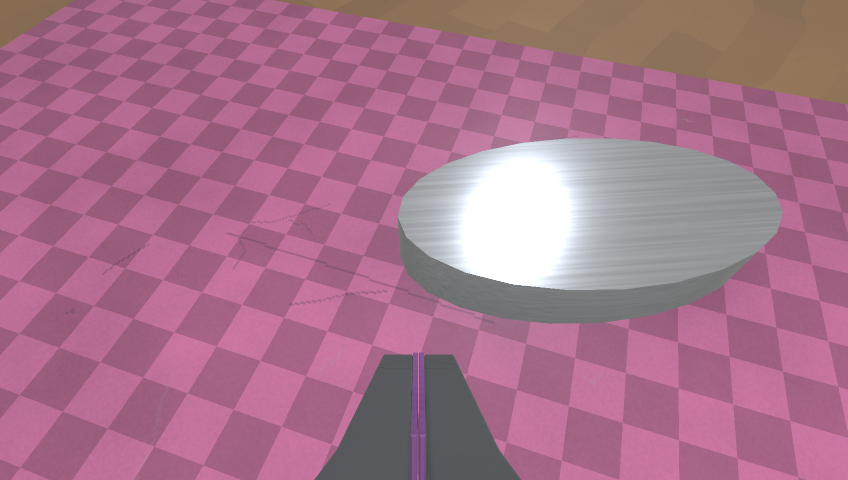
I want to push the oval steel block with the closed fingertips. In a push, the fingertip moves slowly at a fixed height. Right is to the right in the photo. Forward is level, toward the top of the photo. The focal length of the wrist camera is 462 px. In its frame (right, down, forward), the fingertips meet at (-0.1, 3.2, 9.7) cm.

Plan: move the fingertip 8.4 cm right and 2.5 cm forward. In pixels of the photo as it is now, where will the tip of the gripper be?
(762, 289)

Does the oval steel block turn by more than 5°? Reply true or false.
false

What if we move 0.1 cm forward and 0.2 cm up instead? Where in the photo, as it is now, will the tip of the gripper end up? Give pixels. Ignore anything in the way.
(418, 385)

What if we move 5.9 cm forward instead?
(419, 185)
